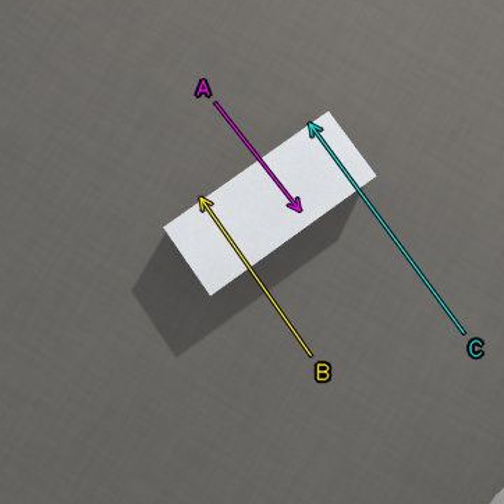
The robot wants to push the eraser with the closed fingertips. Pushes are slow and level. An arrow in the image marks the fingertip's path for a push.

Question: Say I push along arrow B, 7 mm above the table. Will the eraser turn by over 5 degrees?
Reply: Yes.
